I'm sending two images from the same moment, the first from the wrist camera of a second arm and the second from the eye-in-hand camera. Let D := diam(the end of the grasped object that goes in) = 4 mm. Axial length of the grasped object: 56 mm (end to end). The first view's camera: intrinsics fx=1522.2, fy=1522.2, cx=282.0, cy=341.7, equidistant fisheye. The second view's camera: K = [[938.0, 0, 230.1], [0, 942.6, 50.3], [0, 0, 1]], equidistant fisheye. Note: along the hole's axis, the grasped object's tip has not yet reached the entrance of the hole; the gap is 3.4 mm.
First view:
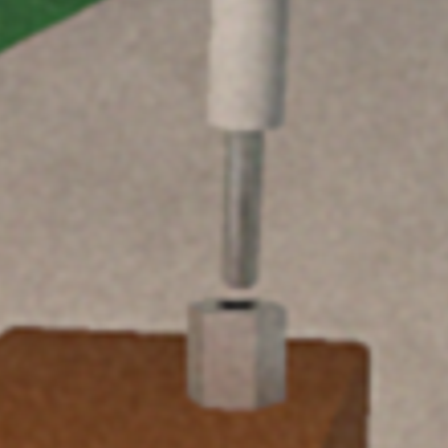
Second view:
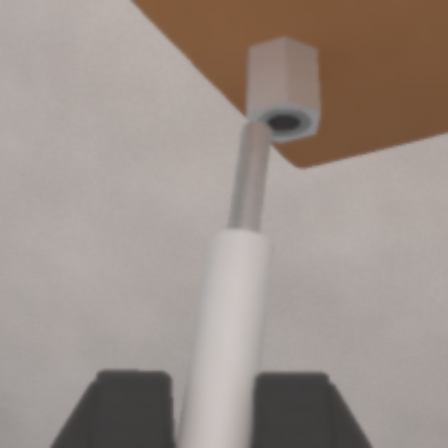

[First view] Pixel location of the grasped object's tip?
(239, 285)
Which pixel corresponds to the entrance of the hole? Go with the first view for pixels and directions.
(237, 305)
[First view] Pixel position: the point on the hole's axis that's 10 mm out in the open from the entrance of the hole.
(237, 216)
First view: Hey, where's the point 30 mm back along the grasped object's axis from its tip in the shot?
(251, 7)
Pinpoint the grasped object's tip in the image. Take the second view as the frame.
(257, 127)
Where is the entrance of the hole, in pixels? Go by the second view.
(283, 122)
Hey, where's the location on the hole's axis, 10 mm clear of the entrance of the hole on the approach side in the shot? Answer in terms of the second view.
(285, 188)
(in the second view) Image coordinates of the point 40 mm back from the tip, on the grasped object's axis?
(217, 418)
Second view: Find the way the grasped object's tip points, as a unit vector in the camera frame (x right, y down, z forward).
[0.12, -0.74, 0.66]
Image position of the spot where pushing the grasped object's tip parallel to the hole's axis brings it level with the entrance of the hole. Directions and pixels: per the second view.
(256, 105)
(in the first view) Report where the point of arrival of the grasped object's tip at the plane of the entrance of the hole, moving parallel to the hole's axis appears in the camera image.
(239, 316)
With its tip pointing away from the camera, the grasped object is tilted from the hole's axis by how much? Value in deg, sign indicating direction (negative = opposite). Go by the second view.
7
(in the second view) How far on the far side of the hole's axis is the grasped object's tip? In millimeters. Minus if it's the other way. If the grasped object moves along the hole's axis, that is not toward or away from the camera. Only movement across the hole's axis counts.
-5
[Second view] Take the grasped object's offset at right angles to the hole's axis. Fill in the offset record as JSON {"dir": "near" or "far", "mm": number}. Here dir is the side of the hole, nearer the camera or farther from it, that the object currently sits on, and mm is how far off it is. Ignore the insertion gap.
{"dir": "near", "mm": 5}
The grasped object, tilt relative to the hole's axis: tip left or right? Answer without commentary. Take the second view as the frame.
right
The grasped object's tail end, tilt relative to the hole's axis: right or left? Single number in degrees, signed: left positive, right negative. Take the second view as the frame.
7
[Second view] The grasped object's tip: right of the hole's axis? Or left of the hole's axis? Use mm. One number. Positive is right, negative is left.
-4
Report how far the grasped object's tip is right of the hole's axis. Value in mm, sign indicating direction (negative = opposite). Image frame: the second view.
-4
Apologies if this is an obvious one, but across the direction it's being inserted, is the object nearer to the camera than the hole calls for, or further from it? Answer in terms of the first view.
nearer
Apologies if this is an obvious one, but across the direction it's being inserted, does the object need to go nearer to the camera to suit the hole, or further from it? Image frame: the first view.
further
